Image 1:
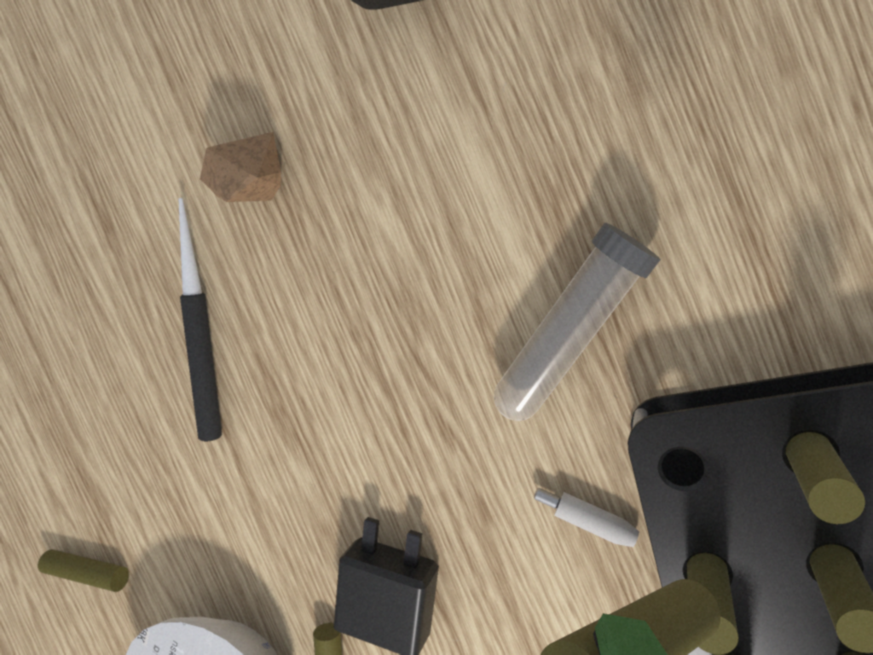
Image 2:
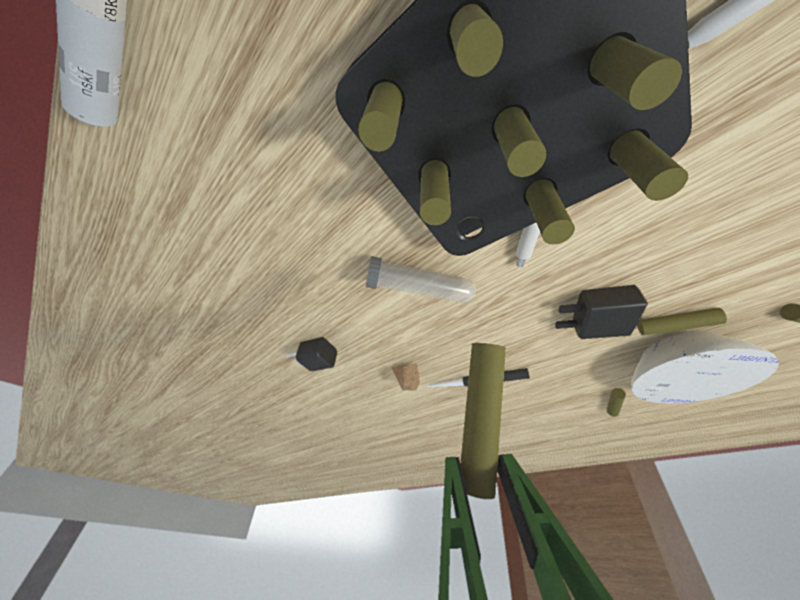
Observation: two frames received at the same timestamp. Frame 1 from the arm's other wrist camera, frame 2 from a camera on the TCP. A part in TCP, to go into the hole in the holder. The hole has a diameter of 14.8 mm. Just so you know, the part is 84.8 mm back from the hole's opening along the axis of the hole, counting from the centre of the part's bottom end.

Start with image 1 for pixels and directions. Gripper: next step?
Tilt the part's back end 21° right and 19° away from the camera, pivoting on its tip. Then push it straight in.
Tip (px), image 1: (690, 609)
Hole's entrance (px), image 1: (682, 468)
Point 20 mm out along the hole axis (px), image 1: (684, 492)
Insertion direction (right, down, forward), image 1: [0.34, -0.20, 0.92]
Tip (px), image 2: (488, 345)
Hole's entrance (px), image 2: (470, 229)
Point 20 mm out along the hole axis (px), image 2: (473, 249)
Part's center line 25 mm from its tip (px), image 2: (483, 405)
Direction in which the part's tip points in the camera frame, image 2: [0.15, -0.96, 0.23]
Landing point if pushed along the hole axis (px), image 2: (470, 229)
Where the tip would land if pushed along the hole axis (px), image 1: (682, 469)
